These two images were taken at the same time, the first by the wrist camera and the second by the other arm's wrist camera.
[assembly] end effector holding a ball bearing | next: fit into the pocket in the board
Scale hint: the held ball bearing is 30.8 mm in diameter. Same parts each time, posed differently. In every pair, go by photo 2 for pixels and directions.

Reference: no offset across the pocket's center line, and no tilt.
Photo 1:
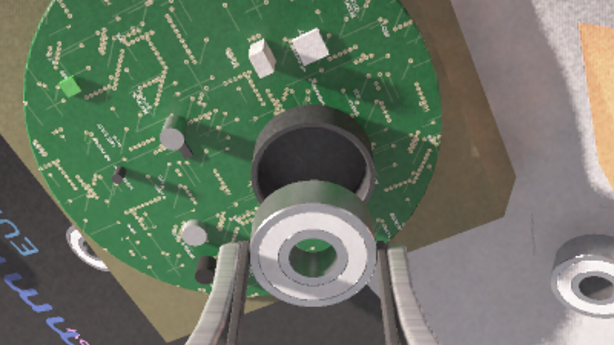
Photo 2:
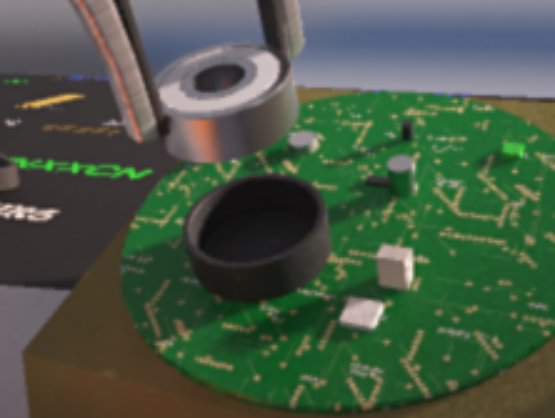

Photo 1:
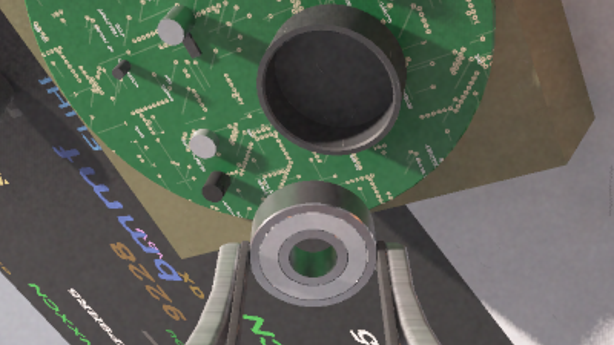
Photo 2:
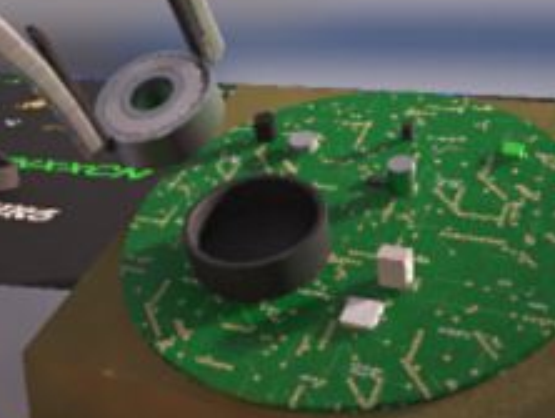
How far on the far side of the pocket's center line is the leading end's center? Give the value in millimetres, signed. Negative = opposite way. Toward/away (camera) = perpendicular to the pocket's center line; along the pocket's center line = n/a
28
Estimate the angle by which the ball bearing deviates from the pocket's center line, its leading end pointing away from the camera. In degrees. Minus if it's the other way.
11
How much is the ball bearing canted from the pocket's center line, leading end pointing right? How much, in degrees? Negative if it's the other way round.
8
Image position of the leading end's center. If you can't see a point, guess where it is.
[167, 123]
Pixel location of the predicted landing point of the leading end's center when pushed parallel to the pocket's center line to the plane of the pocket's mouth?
[182, 170]
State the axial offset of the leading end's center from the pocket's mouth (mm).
15 mm

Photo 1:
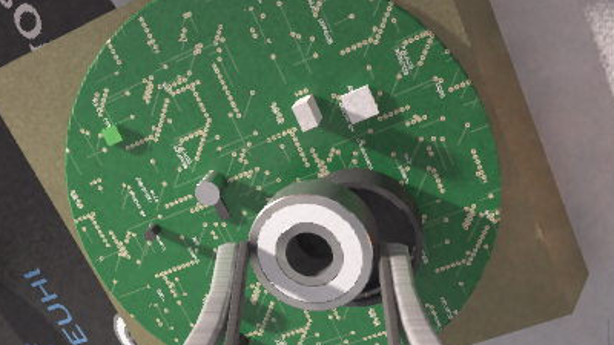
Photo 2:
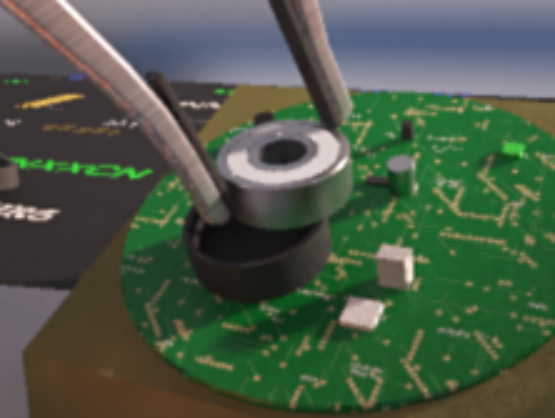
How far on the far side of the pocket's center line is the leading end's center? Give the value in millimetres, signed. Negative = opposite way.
1
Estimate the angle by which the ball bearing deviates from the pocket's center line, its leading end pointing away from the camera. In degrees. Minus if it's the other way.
-3
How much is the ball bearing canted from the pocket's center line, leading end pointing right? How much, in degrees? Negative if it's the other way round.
-4
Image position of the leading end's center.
[287, 190]
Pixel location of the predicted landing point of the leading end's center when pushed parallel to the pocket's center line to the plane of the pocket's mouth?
[290, 204]
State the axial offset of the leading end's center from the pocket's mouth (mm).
4 mm

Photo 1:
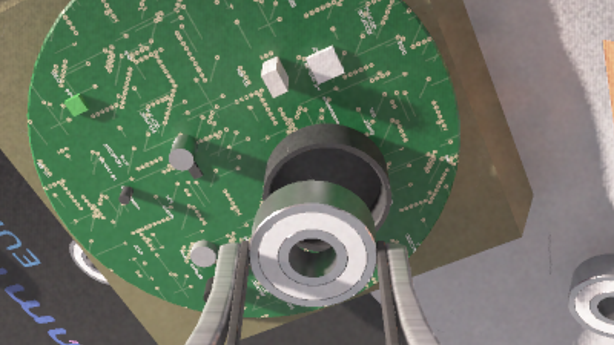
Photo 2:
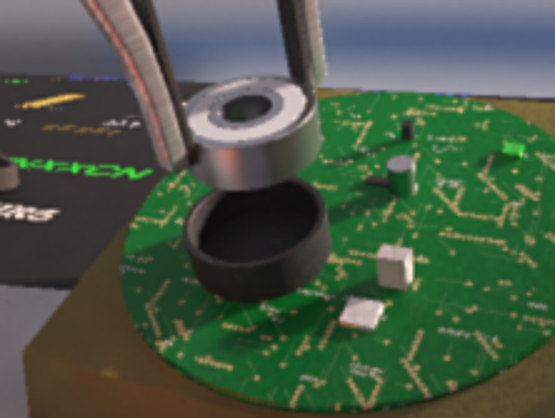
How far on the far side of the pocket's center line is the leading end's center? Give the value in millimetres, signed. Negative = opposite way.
0
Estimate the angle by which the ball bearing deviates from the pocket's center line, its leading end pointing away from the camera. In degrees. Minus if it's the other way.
-1
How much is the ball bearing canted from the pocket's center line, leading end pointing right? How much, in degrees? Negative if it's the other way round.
-2
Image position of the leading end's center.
[253, 149]
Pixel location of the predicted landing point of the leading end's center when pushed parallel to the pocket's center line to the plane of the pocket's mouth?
[268, 212]
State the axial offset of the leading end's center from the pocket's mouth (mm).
18 mm
